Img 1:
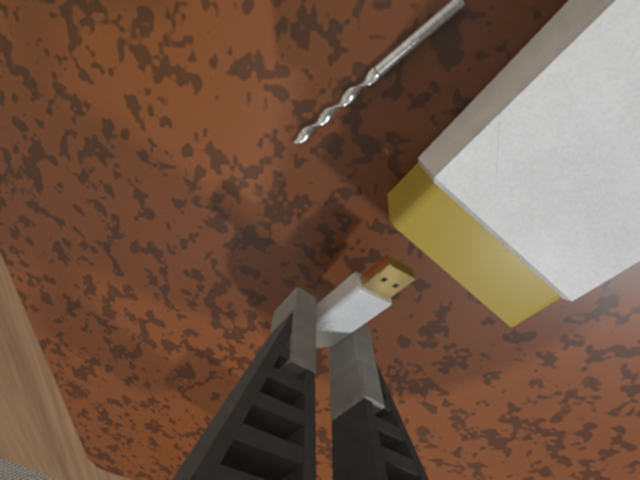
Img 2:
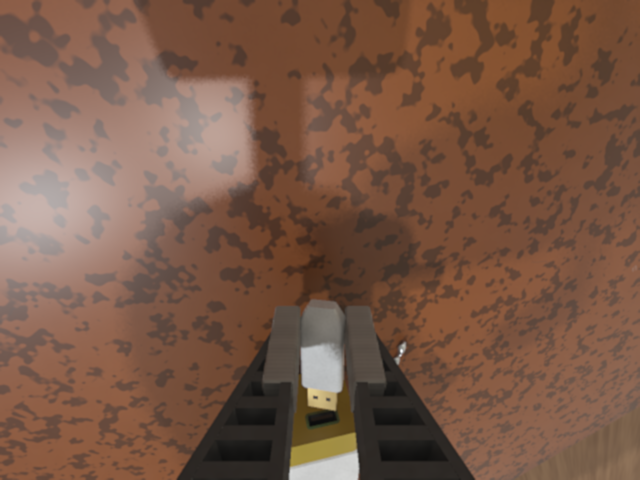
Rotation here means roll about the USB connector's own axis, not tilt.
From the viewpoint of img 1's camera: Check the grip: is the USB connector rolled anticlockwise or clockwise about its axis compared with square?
Anticlockwise
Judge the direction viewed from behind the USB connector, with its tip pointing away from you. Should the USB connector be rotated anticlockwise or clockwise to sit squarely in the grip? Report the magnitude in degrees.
11° anticlockwise
